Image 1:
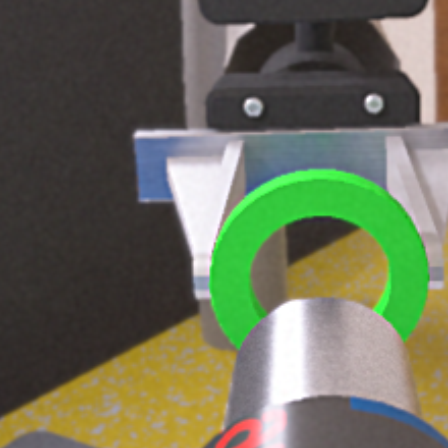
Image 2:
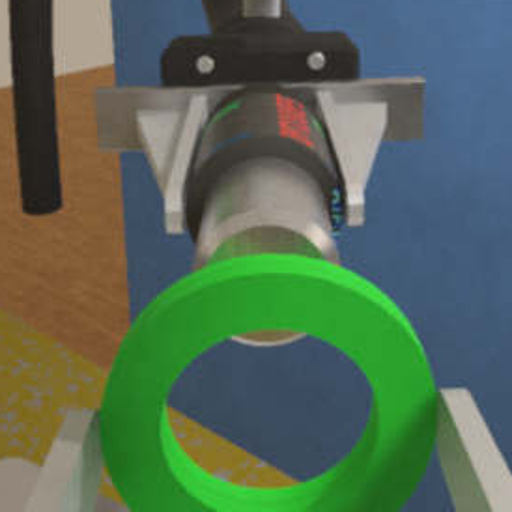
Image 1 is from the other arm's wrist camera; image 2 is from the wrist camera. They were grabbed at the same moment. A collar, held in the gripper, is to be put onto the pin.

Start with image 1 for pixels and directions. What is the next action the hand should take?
It's lined up and straight, so push it straight on.
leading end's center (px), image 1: (320, 283)
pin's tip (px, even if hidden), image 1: (322, 372)
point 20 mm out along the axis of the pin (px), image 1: (320, 306)
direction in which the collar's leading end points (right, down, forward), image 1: [0.05, 0.22, -0.97]
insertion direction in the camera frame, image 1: [0.05, 0.22, -0.97]
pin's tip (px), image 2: (267, 284)
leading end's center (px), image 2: (270, 400)
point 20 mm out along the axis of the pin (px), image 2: (269, 358)
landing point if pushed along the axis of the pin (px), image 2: (267, 284)
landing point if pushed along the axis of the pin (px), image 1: (322, 371)
